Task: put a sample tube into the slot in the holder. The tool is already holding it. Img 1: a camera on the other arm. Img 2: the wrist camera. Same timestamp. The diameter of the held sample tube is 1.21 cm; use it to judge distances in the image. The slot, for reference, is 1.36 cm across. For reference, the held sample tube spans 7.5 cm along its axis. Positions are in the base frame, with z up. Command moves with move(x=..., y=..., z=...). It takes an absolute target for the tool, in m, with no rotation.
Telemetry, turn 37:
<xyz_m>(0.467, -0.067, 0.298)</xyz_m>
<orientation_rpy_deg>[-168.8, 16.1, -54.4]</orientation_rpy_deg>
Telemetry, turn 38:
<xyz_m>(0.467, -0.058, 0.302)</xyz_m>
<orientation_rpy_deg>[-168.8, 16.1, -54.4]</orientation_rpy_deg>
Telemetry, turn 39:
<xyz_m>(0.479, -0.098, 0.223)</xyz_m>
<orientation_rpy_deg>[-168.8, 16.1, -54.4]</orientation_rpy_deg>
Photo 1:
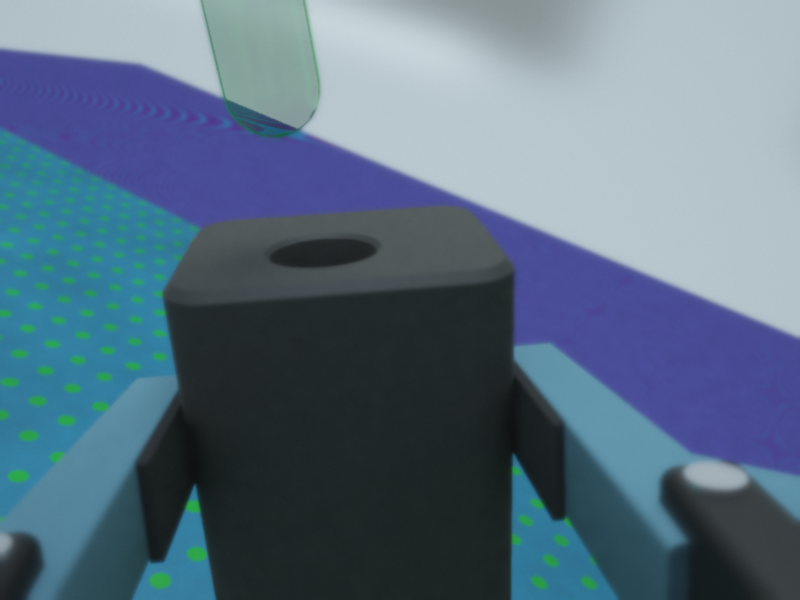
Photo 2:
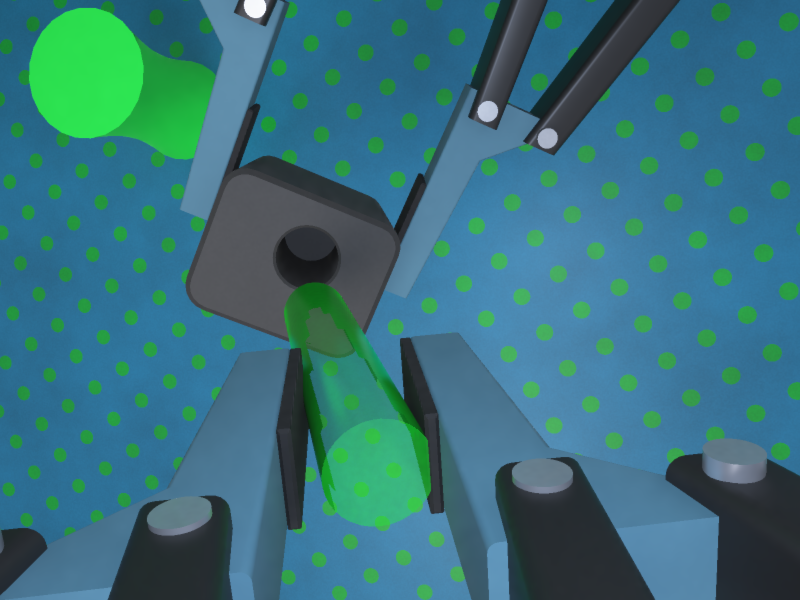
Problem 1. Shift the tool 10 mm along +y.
move(x=0.479, y=-0.088, z=0.223)
